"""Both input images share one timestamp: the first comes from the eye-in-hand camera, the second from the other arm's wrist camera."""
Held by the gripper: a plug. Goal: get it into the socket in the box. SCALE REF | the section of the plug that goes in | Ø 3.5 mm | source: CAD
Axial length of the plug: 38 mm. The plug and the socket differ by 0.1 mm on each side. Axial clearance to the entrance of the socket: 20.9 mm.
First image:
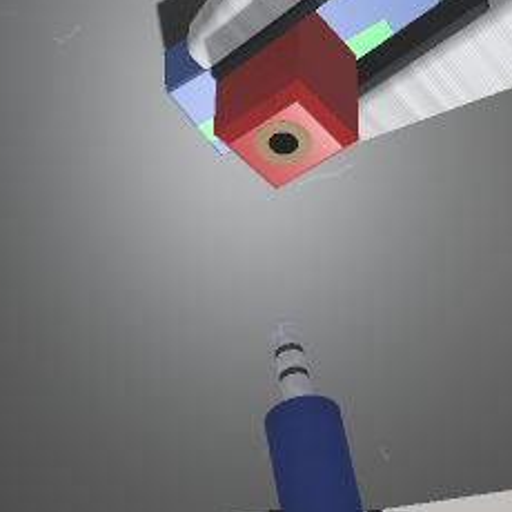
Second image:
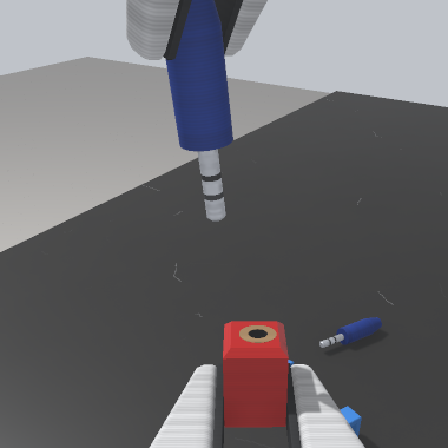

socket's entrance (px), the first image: [283, 143]
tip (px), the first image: [283, 325]
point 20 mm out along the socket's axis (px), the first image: [282, 267]
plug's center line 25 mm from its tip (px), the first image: [318, 497]
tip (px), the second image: [216, 218]
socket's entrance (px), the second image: [257, 333]
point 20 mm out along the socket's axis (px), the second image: [258, 233]
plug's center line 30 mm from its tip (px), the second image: [192, 36]
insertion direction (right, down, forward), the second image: [-0.01, 0.87, 0.50]
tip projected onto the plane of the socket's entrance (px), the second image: [219, 319]
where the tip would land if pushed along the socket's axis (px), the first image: [284, 199]
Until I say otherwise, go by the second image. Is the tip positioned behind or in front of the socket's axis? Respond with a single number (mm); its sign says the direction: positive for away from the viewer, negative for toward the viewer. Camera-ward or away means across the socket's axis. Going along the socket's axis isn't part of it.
6.3
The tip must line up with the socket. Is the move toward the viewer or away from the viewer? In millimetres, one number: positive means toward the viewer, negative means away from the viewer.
6.3
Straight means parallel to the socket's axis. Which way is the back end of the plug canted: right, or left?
It's canted left.
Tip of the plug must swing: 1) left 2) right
1
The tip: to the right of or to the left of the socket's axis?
left
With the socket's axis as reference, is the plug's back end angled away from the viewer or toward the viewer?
toward
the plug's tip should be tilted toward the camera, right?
yes
